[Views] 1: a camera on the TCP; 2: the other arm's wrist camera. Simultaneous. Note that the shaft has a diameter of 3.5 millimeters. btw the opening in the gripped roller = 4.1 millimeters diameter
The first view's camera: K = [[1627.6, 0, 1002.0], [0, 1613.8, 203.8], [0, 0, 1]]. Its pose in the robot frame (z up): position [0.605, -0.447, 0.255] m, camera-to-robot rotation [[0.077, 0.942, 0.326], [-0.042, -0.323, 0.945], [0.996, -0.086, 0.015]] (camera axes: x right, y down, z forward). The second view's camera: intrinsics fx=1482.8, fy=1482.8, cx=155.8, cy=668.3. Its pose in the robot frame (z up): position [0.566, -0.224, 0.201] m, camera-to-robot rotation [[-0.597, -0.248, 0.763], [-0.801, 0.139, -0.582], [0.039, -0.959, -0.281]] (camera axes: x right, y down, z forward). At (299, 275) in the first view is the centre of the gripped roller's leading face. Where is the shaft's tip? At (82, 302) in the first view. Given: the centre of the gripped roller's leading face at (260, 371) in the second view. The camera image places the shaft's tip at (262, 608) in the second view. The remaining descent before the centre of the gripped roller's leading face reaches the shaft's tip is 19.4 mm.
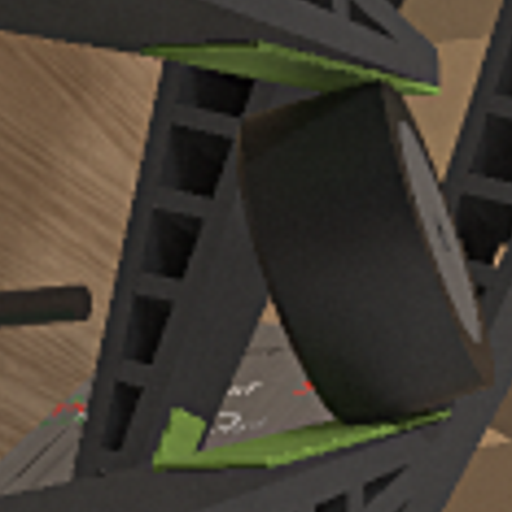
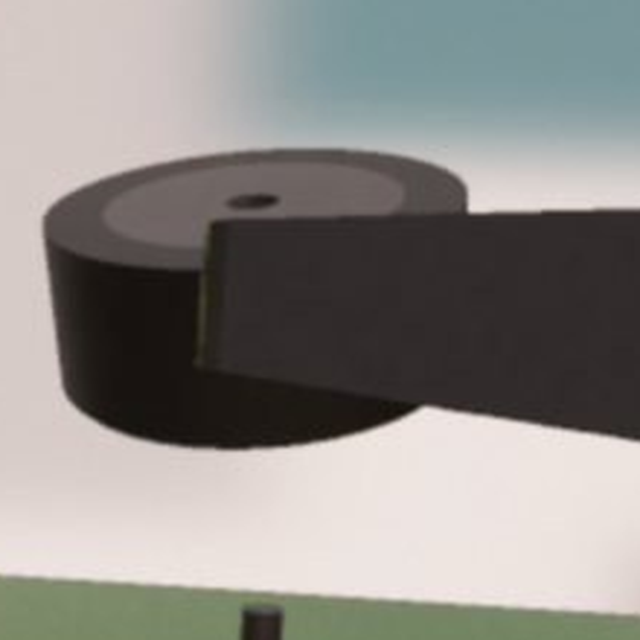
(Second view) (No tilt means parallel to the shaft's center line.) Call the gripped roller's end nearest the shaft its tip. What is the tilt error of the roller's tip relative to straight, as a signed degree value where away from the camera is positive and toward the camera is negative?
+17°
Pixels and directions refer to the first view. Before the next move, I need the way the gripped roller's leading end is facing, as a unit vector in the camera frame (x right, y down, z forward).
[-0.93, 0.31, -0.21]
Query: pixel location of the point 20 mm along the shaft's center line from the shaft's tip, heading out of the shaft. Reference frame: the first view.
(298, 283)
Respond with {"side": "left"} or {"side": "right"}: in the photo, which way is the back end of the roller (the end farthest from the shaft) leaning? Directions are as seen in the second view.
{"side": "left"}
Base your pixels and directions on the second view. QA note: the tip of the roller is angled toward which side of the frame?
Right
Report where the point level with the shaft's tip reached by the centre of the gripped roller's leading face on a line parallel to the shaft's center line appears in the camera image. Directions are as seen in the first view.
(91, 293)
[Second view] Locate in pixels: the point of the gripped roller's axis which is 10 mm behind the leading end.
(254, 245)
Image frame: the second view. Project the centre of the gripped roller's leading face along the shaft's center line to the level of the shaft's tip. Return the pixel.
(247, 611)
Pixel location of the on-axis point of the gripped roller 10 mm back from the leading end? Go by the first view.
(406, 242)
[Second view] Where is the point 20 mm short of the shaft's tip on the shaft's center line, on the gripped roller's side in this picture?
(277, 363)
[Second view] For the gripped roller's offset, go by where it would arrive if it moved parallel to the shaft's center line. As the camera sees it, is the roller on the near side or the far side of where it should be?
the near side
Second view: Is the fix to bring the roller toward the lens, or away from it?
Away from the lens, 1 mm.
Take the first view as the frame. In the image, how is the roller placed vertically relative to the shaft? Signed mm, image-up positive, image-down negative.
+1 mm
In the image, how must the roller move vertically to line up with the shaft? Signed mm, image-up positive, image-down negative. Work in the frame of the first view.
-1 mm
